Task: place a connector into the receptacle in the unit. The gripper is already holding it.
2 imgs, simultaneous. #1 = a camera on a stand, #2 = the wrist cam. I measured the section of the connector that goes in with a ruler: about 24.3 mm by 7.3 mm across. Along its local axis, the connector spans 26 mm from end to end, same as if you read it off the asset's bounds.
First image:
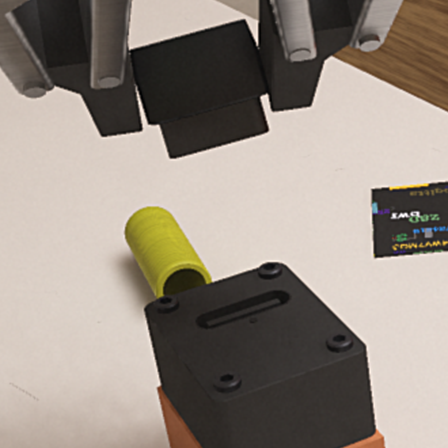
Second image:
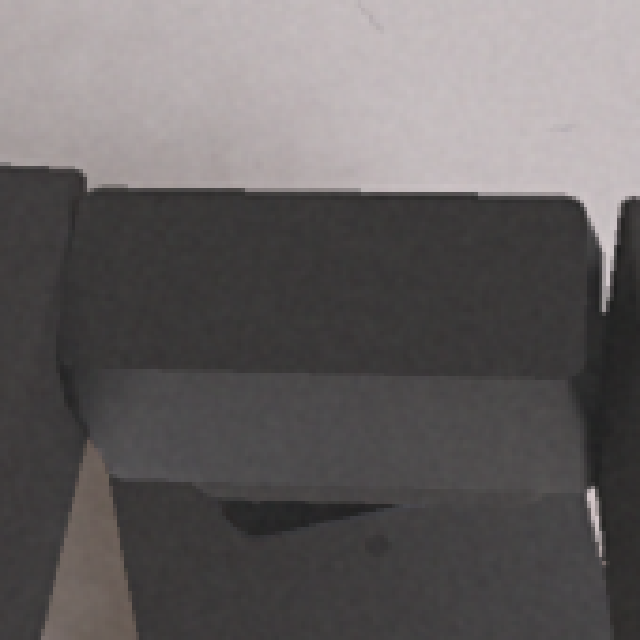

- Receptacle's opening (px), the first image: (243, 309)
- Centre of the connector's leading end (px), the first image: (219, 144)
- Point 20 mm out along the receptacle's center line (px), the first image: (230, 239)
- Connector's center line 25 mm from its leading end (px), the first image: (188, 38)
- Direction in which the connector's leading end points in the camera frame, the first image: [0.25, 0.93, 0.29]
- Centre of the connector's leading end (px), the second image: (371, 448)
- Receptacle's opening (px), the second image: (360, 465)
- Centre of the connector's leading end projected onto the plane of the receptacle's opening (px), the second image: (376, 464)
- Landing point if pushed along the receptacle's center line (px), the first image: (248, 308)

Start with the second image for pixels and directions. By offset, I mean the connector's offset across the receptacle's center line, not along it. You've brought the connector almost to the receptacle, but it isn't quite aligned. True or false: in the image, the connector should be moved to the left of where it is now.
True

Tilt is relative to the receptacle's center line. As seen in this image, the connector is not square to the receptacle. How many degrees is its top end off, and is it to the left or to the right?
5 degrees, to the left

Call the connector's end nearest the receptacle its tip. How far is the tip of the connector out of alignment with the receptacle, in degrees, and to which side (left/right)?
5 degrees, right

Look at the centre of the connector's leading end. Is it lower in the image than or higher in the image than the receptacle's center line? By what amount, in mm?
0 mm

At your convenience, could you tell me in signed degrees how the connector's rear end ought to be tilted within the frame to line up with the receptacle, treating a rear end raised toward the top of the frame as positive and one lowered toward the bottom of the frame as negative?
-17°

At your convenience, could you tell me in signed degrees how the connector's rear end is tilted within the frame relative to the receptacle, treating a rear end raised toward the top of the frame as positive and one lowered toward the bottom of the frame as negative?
+17°

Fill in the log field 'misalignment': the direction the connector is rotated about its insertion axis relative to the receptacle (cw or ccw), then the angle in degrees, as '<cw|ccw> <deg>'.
cw 15

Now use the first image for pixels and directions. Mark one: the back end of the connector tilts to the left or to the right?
left
